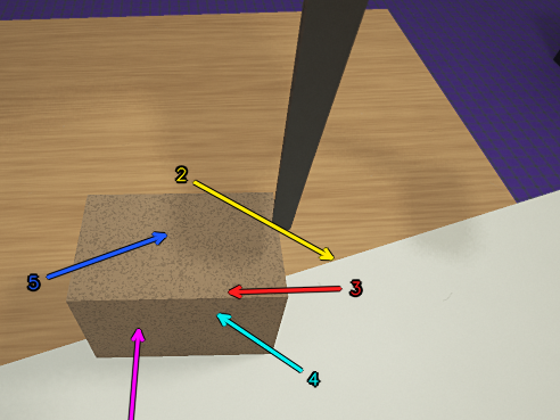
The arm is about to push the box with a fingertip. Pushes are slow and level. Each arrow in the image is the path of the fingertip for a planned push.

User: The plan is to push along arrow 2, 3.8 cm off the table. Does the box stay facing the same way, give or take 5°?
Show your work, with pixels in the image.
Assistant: The push goes from [194, 182] to [331, 257].
In the image, it goes mostly right.
The center of mass is at [182, 277]. Projected to the push's height, it's at [181, 265].
The push's line passes above the center of mass.
Pushing right, above the center of mass, turns it clockwise.
Answer: No.
